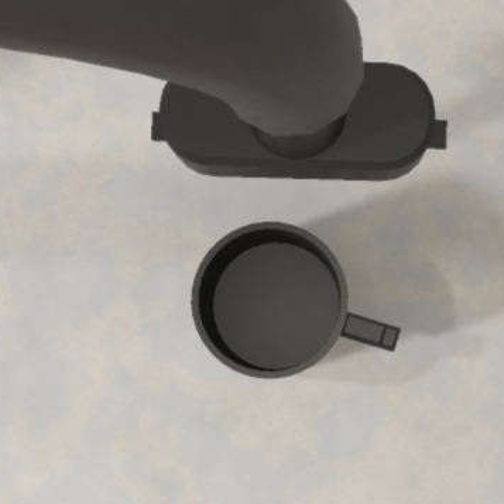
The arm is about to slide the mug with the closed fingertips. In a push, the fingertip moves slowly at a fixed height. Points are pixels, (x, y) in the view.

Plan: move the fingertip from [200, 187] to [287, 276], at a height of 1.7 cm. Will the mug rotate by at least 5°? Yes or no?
Yes
